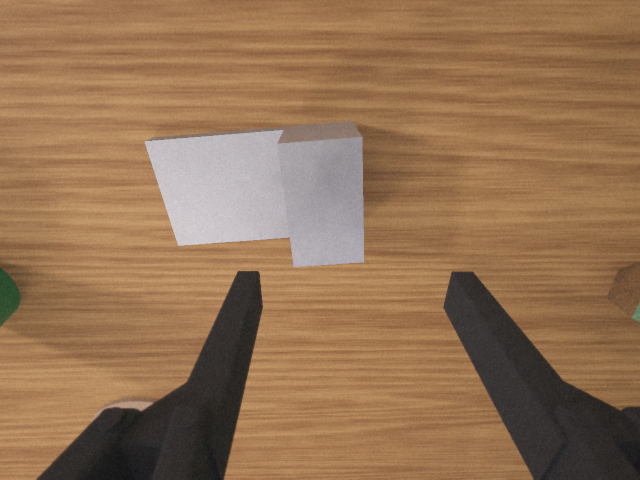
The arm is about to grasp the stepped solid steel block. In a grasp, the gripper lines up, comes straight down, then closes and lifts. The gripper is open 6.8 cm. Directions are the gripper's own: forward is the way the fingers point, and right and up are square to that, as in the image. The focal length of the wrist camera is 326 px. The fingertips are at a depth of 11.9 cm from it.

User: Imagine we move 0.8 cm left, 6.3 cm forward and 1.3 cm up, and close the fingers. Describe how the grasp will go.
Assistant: It's held firmly, and lifts cleanly.

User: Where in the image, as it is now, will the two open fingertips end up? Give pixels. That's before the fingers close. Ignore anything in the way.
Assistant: [262, 195] and [393, 195]

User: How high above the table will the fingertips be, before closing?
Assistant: 1.5 cm
